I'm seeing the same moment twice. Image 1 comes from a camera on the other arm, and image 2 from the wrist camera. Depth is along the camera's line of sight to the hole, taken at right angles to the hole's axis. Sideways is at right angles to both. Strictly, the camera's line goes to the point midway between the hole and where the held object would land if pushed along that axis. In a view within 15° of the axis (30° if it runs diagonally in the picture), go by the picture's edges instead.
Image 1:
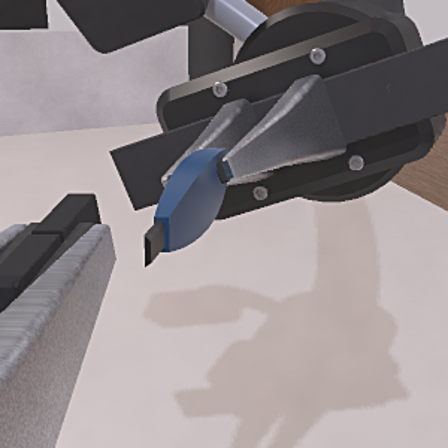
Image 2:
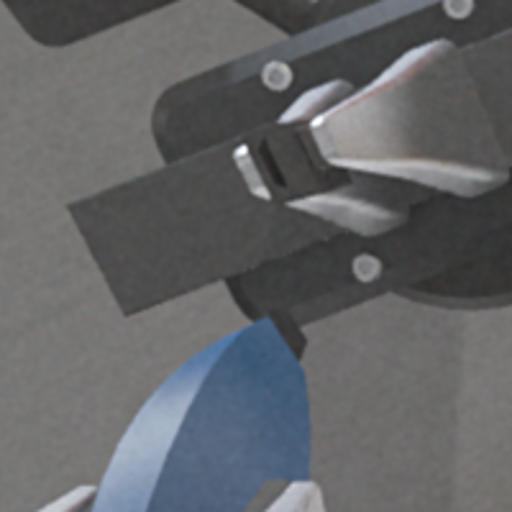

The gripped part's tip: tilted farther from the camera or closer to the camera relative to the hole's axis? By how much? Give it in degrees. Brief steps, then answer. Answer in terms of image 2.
Tip at x=288, y=319
50 mm back along its center line: x=206, y=503
If it were straight, that would be at x=89, y=417
The difference has a component of 63.1 px closer to the camera
At about 12.25 px/mm, that's 63.1 / 12.25 = 5.2 mm
Its rear end leans asin(5.2 / 50) = 6° that way, so its tip points farther from the camera
So: farther, 6°

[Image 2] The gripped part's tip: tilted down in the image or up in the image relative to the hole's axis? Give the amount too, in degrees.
up, 11°

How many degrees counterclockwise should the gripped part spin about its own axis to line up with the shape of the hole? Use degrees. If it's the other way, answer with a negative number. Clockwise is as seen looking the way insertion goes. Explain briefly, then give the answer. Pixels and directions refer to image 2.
Across its tip, its midline runs from x=274, y=297 to x=303, y=341
Matched to the hole, that would run from x=275, y=296 to x=301, y=342
So it's rolled about 4° counterclockwise
So: -4
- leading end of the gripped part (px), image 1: x=147, y=251
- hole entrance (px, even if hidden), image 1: x=88, y=222
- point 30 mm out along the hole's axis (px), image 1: x=154, y=144
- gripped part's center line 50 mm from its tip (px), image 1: x=201, y=187
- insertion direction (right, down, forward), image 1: [-0.02, 0.46, -0.89]
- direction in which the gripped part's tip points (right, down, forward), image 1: [0.07, 0.28, -0.96]
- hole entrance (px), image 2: x=271, y=165
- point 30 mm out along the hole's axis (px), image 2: x=177, y=180
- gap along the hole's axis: 22.9 mm
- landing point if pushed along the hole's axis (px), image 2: x=345, y=291
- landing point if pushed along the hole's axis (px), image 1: x=99, y=324

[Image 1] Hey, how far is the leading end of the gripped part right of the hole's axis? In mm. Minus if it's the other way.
9.8

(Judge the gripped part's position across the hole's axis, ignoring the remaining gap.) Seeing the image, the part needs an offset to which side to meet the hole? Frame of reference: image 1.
The left
